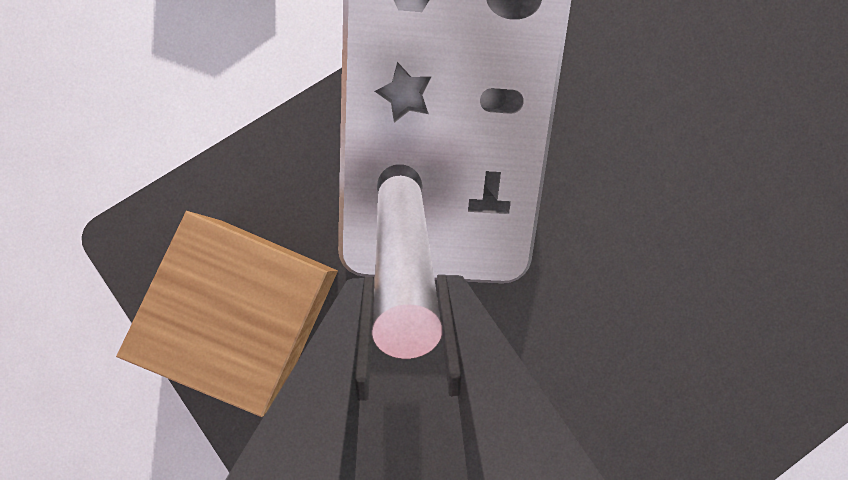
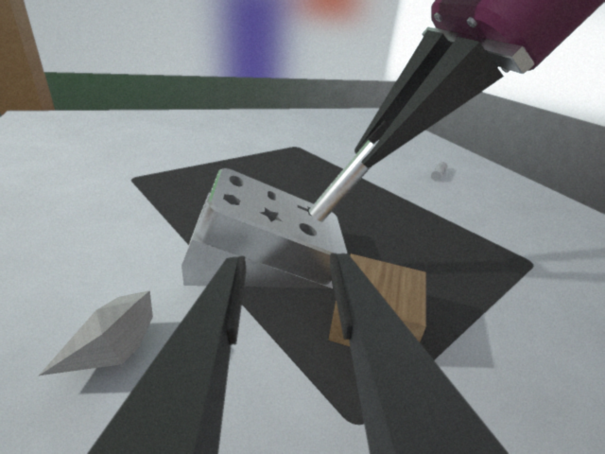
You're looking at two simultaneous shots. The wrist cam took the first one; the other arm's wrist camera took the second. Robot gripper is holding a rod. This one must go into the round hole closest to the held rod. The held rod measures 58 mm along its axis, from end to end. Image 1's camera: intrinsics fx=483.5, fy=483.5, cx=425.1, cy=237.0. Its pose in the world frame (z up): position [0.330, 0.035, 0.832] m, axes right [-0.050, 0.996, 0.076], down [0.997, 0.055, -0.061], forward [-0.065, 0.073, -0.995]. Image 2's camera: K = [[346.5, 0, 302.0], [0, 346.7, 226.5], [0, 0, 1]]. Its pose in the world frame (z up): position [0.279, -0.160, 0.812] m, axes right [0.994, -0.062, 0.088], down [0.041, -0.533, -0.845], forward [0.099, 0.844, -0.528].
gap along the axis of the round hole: 12.0 mm
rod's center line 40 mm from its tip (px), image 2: (356, 169)
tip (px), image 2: (316, 215)
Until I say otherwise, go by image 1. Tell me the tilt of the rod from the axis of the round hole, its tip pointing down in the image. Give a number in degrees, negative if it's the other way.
-10.9
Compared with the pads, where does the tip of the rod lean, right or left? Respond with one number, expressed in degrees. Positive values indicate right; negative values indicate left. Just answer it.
-0.8
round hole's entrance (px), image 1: (399, 186)
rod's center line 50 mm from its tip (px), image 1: (405, 304)
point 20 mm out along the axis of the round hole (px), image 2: (322, 206)
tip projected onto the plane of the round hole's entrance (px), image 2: (308, 229)
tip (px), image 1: (399, 196)
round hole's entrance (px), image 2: (308, 229)
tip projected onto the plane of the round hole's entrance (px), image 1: (399, 186)
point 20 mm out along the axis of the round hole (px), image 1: (399, 203)
